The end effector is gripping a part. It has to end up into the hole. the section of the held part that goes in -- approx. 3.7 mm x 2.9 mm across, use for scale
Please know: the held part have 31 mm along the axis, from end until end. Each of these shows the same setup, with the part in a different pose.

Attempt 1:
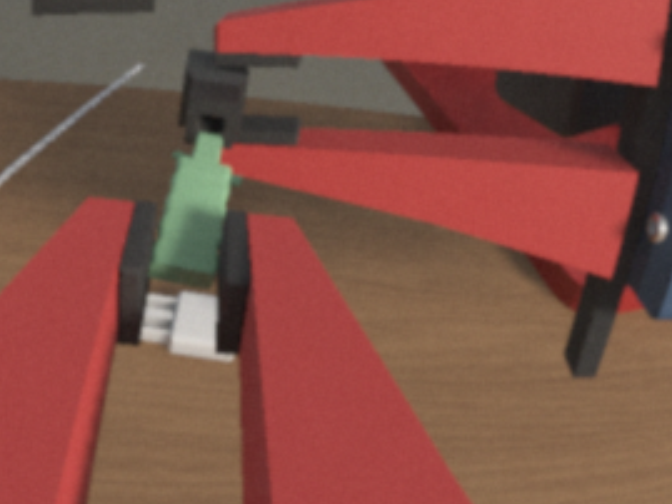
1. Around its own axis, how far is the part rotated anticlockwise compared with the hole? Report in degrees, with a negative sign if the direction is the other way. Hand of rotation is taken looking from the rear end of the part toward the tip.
-2.7

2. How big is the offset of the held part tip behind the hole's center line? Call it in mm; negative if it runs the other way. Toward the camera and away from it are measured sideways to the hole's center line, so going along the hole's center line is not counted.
1.1

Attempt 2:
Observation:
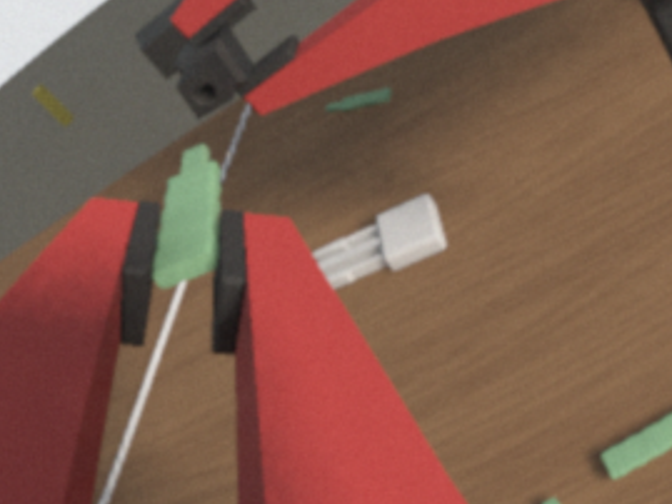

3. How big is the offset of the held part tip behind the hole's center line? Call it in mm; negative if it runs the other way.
0.1

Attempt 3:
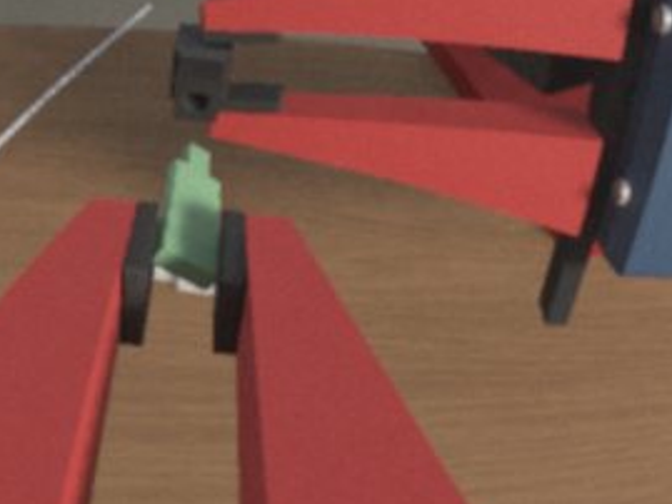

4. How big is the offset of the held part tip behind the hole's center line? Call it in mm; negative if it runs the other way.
1.3

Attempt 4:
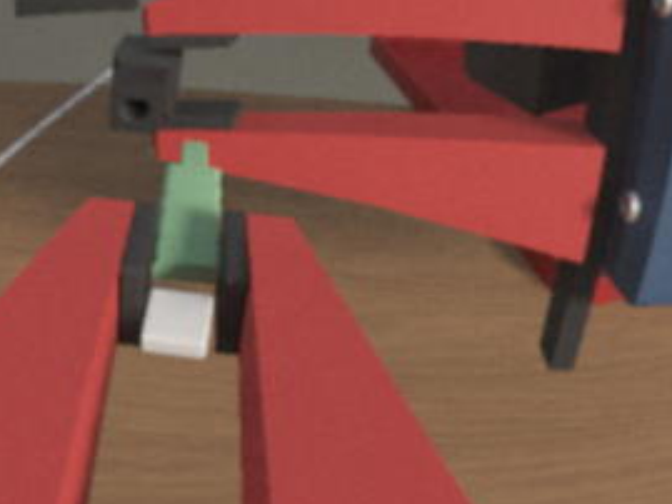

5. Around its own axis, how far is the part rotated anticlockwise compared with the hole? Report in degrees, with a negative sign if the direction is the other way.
0.0

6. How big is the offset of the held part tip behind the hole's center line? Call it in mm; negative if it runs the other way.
3.5

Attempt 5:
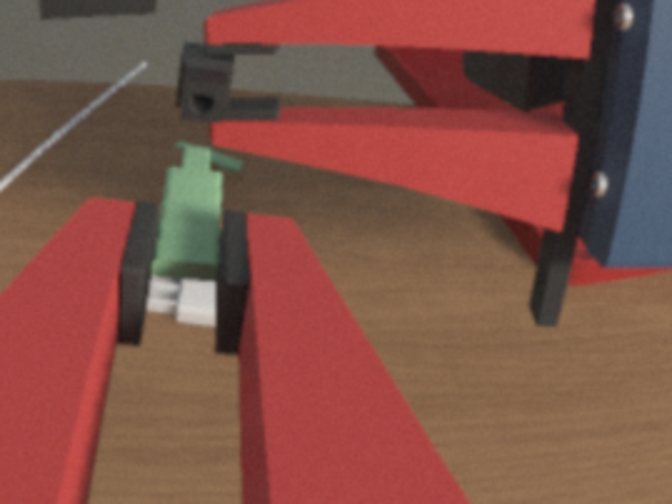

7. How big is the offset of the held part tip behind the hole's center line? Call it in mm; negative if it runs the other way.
0.0

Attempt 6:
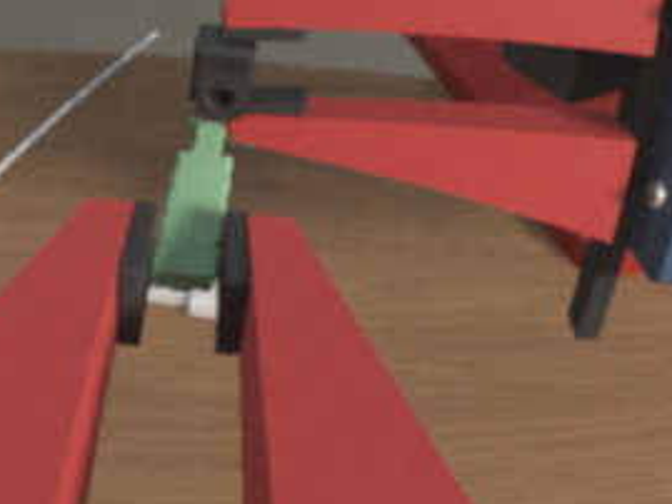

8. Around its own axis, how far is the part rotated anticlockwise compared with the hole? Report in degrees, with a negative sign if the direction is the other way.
1.8

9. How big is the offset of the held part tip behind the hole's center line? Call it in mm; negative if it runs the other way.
1.0

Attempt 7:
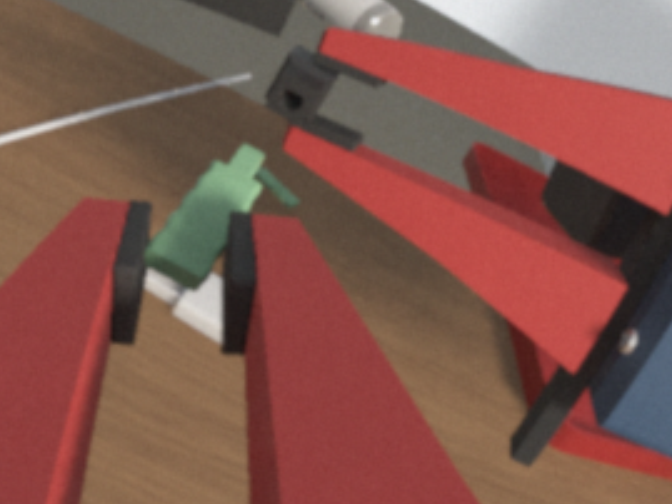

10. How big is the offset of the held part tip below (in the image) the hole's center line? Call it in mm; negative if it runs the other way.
3.2

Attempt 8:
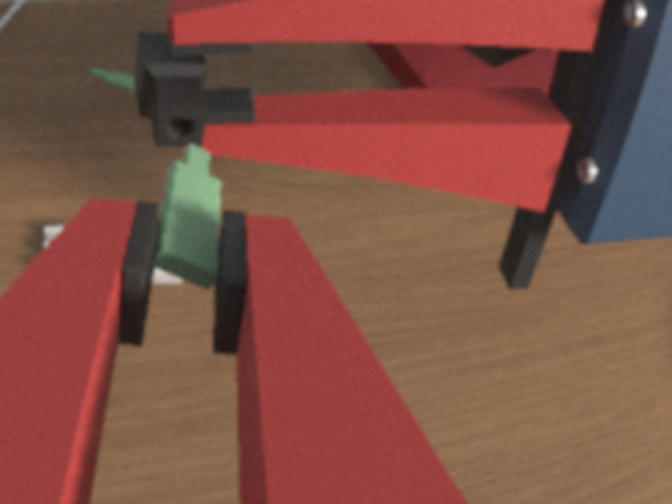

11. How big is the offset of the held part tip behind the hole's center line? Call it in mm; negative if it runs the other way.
0.6
